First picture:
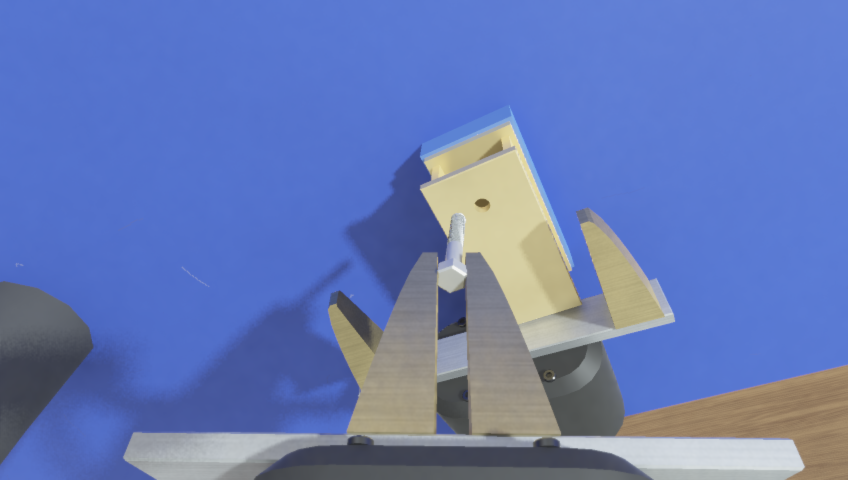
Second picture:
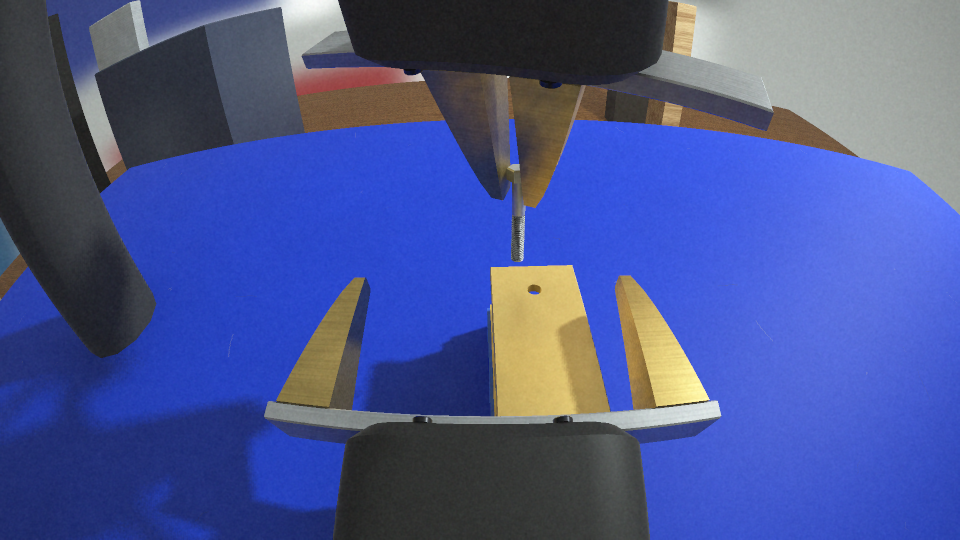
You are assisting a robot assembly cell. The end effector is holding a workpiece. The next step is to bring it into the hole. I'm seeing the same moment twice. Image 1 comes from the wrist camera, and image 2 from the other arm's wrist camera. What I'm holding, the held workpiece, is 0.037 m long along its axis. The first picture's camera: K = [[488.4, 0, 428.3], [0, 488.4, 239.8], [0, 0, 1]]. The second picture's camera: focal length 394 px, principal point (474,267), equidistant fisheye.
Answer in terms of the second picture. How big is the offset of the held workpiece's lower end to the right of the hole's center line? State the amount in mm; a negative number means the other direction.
-7.7

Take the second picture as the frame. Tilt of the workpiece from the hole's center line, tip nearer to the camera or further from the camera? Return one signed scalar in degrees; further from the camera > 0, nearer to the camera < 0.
-6

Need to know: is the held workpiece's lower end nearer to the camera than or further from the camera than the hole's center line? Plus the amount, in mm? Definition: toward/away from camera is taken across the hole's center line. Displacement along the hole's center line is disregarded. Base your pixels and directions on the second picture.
3.9 mm further

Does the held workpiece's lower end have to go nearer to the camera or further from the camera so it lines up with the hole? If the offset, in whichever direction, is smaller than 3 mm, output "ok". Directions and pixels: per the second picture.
Nearer

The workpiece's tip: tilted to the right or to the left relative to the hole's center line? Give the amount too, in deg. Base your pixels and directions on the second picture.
1 degree right
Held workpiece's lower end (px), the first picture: (458,219)
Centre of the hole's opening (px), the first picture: (482,205)
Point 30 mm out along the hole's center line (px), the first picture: (485,254)
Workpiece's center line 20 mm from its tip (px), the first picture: (454,248)
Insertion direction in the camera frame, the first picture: [0.06, -0.56, 0.83]
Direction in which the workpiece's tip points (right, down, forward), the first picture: [0.10, -0.48, 0.87]
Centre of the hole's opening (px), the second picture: (534,289)
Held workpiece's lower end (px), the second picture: (517,258)
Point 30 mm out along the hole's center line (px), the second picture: (540,227)
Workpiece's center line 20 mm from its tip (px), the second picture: (518,212)
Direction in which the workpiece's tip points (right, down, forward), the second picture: [0.03, 0.83, 0.56]
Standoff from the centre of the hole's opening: 11.8 mm
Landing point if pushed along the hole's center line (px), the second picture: (516,281)
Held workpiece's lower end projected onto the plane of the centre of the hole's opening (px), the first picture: (458,201)

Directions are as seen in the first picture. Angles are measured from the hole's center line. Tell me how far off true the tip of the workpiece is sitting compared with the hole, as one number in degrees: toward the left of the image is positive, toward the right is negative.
-2°

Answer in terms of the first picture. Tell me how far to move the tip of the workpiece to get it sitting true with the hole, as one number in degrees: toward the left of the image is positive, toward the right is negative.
2°

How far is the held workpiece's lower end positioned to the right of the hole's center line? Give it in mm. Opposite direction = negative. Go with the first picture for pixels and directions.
-8.4
